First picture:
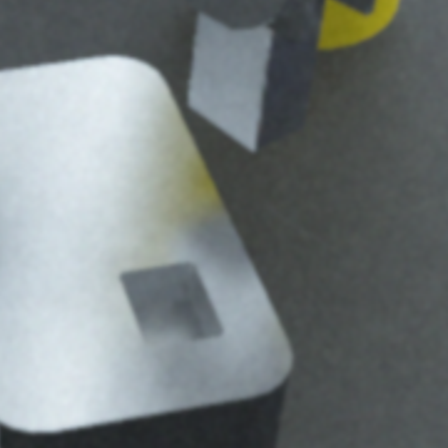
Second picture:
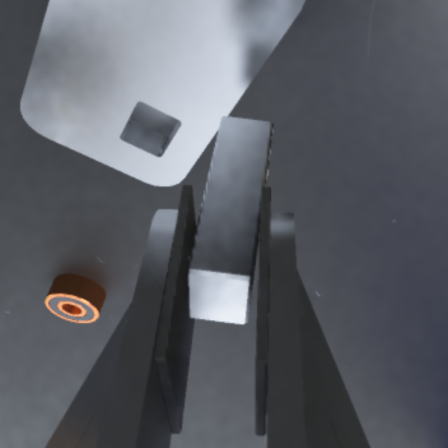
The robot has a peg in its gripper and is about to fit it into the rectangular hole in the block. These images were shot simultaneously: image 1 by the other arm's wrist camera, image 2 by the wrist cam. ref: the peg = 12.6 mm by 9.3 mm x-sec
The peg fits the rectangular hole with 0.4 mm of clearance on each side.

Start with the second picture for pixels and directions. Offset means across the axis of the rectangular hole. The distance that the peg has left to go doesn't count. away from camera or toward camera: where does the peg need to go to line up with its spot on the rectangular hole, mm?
away from camera, 17 mm

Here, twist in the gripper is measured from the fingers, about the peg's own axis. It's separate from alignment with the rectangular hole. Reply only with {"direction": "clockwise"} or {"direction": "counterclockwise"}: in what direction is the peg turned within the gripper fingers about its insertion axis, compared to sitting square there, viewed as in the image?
{"direction": "clockwise"}

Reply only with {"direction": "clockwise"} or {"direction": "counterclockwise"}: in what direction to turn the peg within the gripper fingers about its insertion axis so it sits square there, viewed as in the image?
{"direction": "counterclockwise"}

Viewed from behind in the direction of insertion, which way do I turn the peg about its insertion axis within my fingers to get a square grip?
Anticlockwise

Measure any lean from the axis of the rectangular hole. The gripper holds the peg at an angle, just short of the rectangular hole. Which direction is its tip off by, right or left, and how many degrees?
Left, 2 degrees

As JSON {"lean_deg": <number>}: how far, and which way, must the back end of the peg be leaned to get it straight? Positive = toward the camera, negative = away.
{"lean_deg": -3}

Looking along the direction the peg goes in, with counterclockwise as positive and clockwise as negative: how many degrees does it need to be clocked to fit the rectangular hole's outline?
-24°

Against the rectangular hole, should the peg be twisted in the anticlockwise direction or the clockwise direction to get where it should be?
clockwise

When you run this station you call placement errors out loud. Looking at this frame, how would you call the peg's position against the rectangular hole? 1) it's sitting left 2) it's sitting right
2

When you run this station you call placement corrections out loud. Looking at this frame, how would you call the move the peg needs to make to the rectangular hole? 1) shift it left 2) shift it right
1

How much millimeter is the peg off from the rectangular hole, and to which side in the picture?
19 mm to the right
